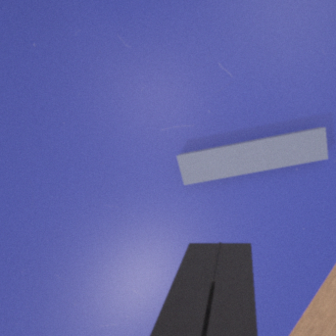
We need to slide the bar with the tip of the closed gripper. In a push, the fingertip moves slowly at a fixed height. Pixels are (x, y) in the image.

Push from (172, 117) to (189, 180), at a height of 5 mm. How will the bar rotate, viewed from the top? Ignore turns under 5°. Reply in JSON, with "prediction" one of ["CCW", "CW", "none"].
{"prediction": "CCW"}
